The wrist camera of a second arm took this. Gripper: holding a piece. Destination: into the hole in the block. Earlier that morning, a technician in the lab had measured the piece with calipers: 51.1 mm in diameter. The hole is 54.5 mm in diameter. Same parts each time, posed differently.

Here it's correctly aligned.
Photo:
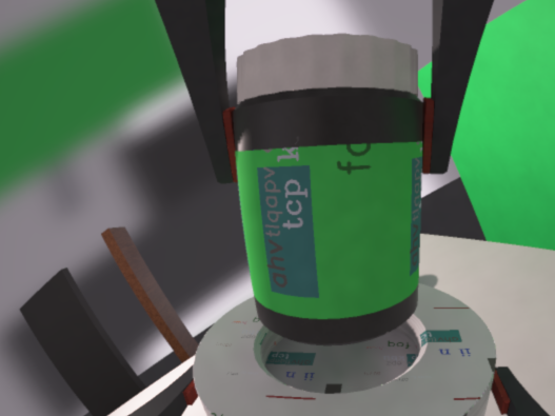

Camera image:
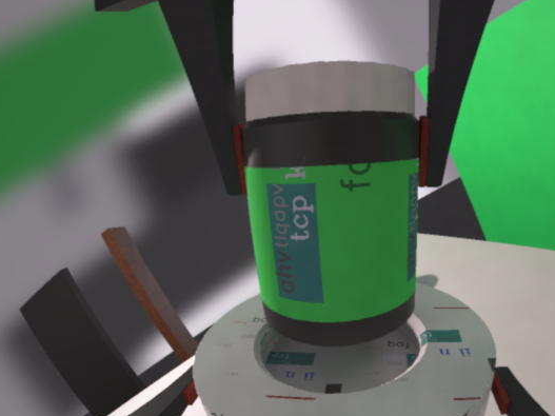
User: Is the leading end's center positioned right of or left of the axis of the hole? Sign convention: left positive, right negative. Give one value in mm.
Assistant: -1
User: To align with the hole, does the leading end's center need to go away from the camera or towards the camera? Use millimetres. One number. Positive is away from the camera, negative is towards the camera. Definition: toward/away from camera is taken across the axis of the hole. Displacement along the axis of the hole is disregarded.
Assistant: -7
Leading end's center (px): (339, 307)
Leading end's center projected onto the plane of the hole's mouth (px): (340, 324)
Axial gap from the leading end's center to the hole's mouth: 7 mm

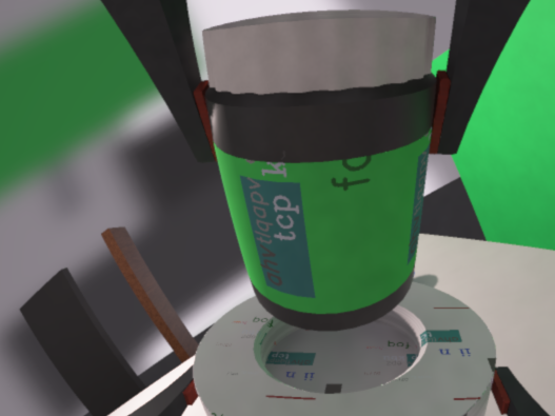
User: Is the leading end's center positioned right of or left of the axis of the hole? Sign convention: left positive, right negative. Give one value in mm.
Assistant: 1
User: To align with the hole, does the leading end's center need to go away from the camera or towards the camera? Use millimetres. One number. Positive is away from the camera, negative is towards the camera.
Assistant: -4
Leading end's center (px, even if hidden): (332, 270)
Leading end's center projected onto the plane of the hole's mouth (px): (337, 329)
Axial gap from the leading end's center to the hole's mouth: 22 mm

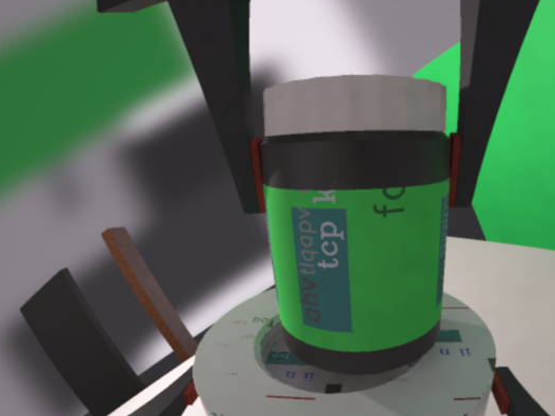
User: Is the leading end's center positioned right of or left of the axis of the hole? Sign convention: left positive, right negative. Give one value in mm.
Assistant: -7
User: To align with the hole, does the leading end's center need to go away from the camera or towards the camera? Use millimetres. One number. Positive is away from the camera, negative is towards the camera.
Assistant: 1
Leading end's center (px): (361, 329)
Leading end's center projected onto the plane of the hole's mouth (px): (361, 335)
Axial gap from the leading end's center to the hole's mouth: 2 mm

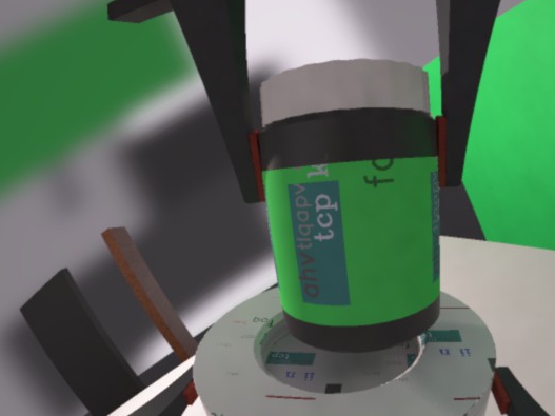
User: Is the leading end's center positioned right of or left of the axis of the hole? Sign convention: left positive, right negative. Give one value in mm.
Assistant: -8
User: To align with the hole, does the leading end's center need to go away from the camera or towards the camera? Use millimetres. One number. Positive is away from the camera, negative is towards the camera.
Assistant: -2
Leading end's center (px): (362, 315)
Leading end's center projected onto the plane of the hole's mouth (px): (363, 330)
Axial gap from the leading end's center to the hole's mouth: 6 mm

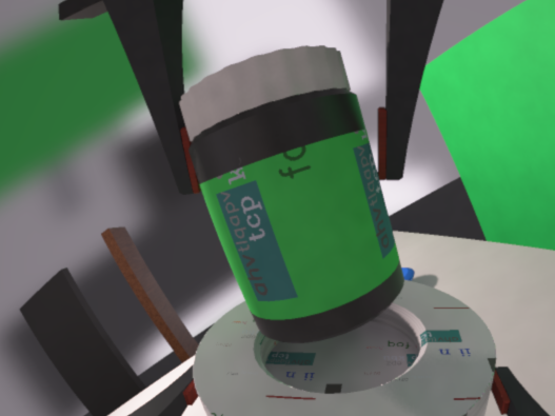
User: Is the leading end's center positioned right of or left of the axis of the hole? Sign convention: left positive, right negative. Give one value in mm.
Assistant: 2
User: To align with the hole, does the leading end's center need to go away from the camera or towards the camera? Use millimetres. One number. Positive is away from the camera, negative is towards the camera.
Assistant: -5
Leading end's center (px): (330, 301)
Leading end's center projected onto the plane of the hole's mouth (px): (332, 327)
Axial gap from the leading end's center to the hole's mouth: 10 mm

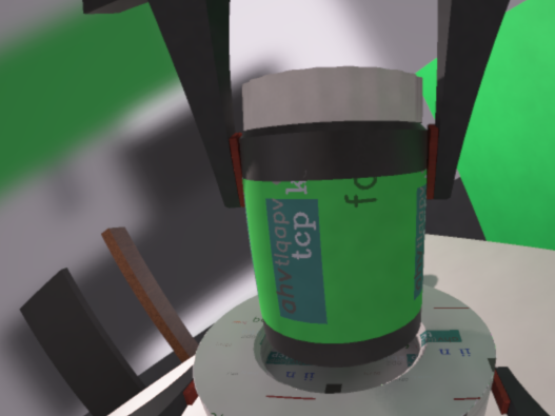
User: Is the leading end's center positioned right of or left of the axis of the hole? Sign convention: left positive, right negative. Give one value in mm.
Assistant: -1
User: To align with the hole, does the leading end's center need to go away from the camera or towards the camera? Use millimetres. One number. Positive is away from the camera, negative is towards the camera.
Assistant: 0
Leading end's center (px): (342, 323)
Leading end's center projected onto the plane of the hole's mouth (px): (343, 334)
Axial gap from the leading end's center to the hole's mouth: 4 mm

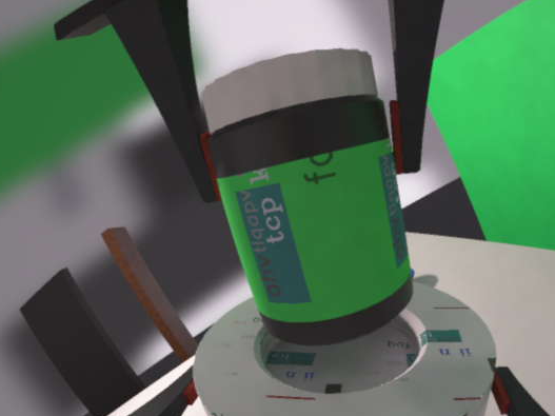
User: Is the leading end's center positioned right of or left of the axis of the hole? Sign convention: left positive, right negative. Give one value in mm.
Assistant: 0
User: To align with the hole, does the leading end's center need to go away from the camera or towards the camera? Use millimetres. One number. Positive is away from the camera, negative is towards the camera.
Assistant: -5
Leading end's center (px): (338, 303)
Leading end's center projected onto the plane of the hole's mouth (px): (339, 327)
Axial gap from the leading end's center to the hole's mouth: 9 mm
